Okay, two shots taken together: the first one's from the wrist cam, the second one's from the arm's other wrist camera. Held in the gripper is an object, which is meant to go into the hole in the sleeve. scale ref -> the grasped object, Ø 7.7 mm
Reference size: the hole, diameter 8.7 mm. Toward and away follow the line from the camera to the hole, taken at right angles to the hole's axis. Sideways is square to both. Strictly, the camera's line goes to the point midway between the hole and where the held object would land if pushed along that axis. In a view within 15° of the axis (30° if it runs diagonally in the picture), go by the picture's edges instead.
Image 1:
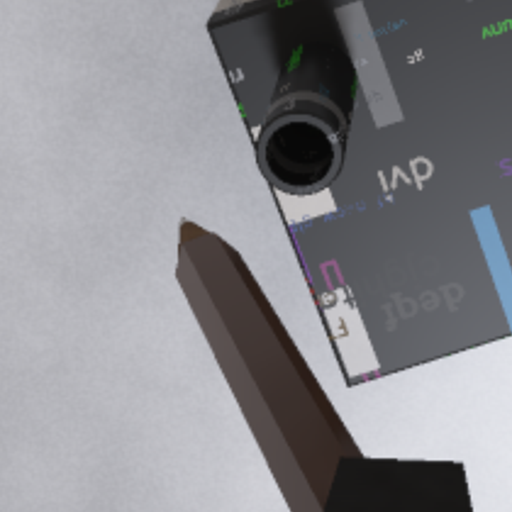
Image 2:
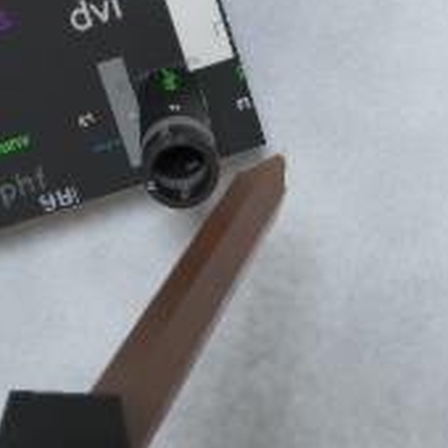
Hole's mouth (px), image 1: (299,154)
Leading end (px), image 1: (183,220)
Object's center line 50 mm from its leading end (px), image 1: (262,365)
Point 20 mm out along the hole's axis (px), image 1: (287,202)
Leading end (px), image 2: (283,152)
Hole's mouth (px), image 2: (180,173)
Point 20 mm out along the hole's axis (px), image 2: (187,220)
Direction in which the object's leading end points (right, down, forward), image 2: [0.24, -0.33, 0.91]
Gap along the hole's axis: 8.8 mm
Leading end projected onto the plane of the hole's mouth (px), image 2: (277,134)
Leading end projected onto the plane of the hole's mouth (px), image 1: (192,198)
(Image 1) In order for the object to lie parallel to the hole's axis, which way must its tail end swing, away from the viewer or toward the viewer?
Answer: Away
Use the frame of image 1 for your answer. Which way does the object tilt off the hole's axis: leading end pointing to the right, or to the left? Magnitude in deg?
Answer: Left, 15.2°
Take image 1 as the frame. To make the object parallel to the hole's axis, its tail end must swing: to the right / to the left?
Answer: Left
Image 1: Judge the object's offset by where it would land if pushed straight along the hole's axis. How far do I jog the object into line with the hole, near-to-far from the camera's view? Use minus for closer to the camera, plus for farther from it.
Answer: -10.3 mm
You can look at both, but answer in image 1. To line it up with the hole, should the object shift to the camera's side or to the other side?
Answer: the camera's side
